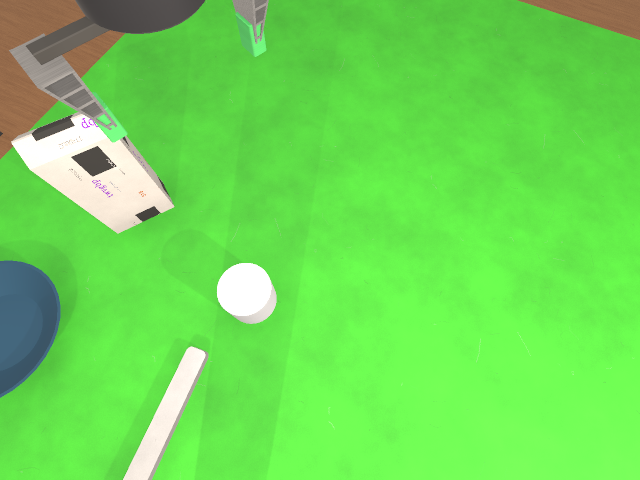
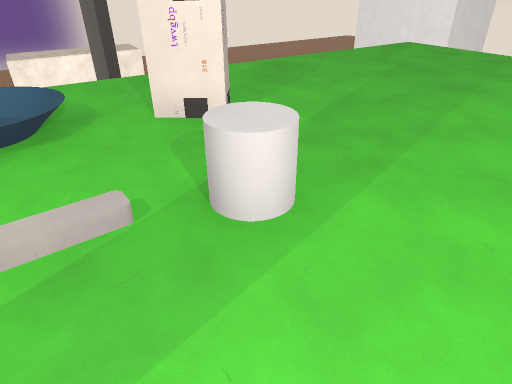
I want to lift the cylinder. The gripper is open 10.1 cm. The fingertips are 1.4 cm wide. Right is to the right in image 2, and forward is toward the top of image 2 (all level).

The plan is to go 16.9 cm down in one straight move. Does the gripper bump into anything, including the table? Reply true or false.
false
